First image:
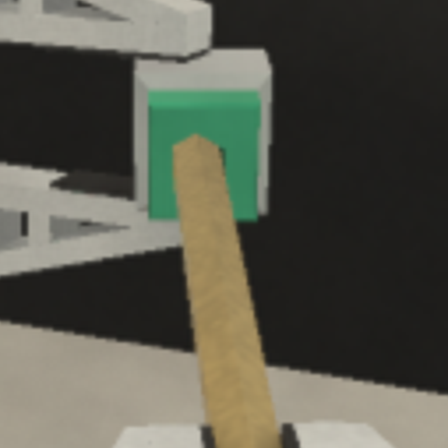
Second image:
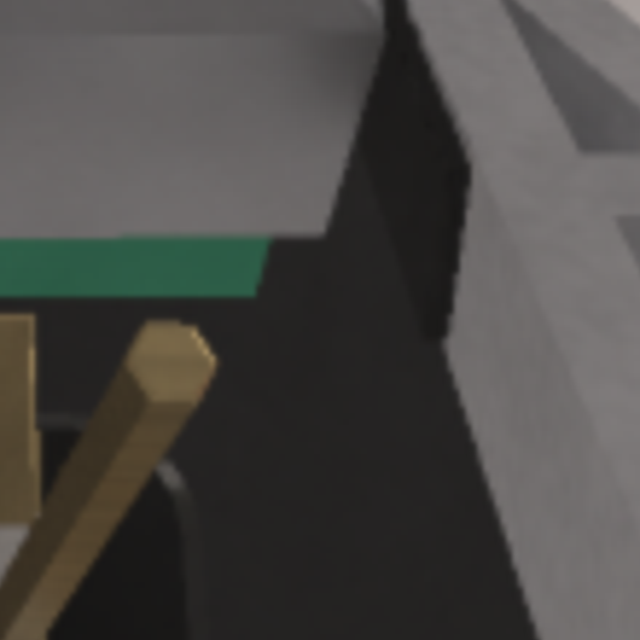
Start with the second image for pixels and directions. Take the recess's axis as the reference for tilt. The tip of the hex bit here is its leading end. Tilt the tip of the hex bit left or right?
Left
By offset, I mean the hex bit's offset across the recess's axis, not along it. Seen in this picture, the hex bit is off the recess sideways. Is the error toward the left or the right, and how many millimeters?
Toward the right, 4.6 mm
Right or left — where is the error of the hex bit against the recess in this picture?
Right
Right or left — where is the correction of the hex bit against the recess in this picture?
Left
